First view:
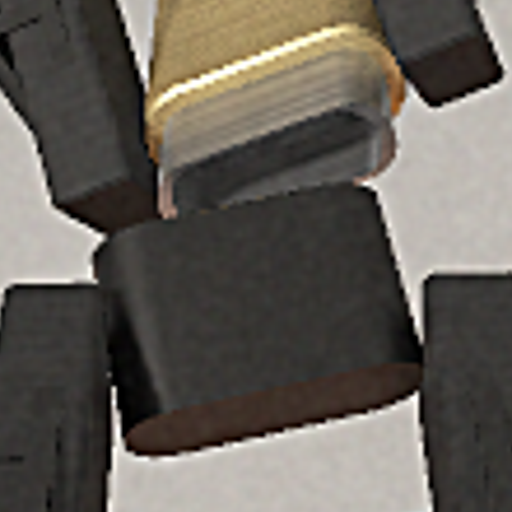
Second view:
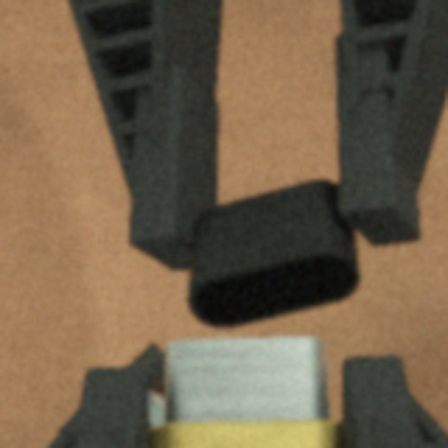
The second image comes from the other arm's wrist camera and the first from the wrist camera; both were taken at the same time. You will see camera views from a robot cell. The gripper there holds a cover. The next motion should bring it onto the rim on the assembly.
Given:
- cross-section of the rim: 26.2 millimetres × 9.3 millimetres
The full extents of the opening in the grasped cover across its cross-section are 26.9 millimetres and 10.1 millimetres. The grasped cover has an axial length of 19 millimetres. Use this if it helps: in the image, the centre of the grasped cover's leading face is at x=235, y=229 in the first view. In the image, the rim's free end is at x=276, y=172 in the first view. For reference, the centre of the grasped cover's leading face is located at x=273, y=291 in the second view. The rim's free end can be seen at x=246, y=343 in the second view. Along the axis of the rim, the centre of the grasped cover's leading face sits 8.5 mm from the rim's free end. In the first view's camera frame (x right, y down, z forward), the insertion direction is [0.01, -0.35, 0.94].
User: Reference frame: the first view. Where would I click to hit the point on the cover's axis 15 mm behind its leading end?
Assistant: x=268, y=372
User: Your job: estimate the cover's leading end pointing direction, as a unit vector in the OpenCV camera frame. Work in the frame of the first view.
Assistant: [-0.21, -0.78, 0.59]
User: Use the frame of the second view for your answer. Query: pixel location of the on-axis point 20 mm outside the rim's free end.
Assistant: x=245, y=224
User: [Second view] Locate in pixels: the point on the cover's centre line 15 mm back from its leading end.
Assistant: x=272, y=232
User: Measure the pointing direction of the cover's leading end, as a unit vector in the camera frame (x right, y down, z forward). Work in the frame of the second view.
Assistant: [0.01, 0.57, -0.82]
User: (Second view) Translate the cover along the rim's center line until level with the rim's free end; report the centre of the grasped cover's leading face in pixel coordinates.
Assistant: x=274, y=342
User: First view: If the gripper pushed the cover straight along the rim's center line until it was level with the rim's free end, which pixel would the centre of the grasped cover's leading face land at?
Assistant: x=236, y=185
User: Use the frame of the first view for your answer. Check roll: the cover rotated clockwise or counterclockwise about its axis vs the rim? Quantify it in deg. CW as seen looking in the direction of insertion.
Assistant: clockwise, 18°
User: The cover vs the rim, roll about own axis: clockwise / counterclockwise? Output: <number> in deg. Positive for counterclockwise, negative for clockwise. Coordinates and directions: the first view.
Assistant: -18
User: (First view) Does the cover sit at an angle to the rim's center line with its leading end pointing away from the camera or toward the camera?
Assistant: toward
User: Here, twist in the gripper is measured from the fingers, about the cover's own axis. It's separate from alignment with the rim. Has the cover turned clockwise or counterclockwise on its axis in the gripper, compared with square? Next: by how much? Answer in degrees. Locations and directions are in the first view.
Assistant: counterclockwise, 1°
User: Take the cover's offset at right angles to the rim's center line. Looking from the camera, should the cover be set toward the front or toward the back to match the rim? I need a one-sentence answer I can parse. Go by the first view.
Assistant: It should be set toward the front.
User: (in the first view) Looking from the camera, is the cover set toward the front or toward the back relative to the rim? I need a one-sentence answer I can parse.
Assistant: It is set toward the back.
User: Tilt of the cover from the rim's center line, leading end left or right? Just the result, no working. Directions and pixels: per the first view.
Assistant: left
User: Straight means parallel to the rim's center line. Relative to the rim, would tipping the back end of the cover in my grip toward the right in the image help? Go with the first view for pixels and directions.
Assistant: No
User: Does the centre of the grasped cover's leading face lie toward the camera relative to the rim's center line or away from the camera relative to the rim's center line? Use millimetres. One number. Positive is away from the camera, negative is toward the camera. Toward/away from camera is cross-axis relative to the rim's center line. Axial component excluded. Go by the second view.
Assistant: 0
